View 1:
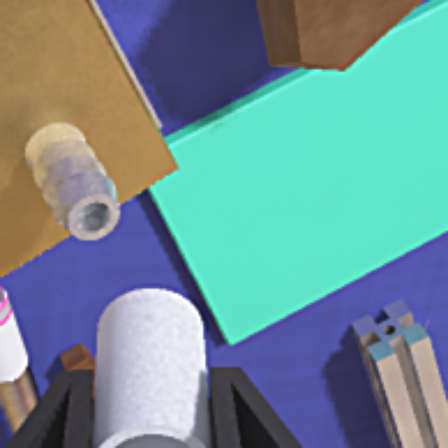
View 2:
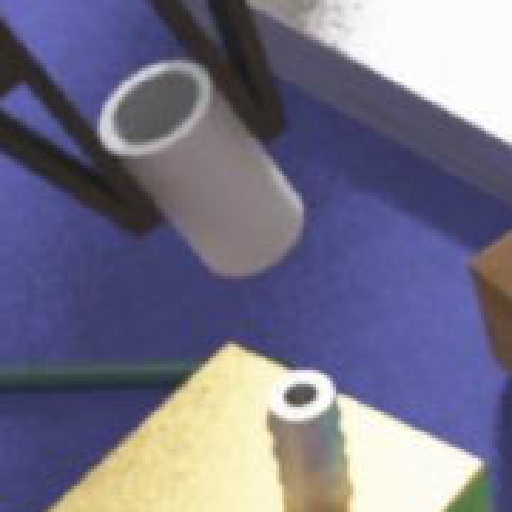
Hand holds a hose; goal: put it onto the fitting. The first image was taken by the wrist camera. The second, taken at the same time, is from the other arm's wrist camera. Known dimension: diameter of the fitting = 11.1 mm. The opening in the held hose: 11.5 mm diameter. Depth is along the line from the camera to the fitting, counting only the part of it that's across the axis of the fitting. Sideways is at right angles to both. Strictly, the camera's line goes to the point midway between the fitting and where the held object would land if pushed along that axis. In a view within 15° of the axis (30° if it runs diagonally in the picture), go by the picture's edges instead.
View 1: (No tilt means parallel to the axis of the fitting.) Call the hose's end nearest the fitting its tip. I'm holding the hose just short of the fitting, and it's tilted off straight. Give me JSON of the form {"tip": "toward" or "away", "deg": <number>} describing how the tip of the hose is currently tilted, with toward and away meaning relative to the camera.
{"tip": "away", "deg": 9.4}
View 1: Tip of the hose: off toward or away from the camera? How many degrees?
Away, 9.4°
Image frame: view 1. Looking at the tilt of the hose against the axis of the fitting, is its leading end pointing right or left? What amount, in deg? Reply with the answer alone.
right, 17.8°
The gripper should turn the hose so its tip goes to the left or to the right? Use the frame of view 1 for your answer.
So the tip goes to the left.
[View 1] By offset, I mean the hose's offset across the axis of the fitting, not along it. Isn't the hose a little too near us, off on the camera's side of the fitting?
Yes
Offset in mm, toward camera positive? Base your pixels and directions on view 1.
2.3 mm
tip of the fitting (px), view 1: (93,217)
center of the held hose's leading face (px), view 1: (150,330)
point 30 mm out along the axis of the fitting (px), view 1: (161,333)
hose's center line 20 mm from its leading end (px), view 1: (151,437)
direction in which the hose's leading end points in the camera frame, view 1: [-0.02, -0.43, 0.90]
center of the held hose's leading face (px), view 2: (253,232)
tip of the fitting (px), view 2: (300,394)
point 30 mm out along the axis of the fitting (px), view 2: (273,238)
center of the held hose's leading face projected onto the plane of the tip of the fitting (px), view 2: (283,393)
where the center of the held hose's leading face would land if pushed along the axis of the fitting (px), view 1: (82,210)
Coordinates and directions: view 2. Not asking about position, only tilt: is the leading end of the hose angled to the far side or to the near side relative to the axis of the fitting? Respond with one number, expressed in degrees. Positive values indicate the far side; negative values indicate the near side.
5.6
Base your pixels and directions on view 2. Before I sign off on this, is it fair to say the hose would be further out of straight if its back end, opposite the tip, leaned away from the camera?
No
